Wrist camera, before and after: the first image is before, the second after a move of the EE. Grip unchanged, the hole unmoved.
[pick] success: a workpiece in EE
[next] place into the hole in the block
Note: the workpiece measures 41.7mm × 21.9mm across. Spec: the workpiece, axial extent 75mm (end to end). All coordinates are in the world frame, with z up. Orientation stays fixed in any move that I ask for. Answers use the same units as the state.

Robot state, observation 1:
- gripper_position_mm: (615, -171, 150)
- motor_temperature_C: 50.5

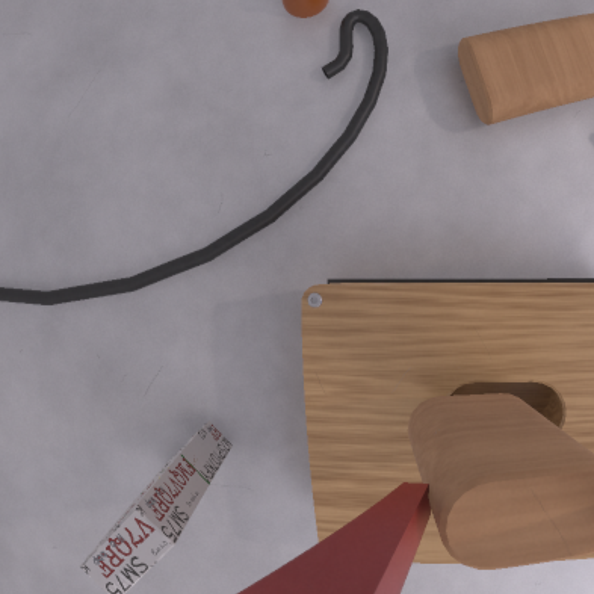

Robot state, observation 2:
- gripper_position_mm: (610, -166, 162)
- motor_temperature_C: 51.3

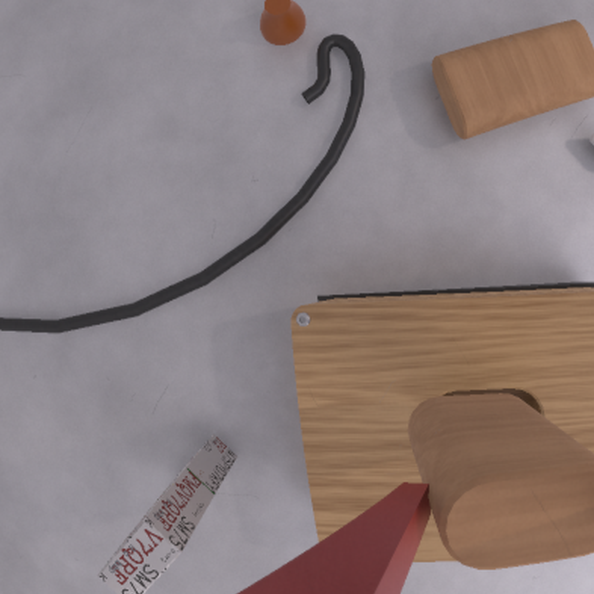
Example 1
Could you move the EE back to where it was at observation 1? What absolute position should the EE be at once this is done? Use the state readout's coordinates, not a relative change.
(615, -171, 150)

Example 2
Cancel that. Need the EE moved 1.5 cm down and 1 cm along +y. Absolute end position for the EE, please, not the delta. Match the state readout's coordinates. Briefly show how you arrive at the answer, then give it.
Now at (610, -166, 162)
Move by (0, 10, -15)
x: 610 + 0 = 610
y: -166 + 10 = -156
z: 162 - 15 = 147
So: (610, -156, 147)

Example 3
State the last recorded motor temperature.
51.3 C
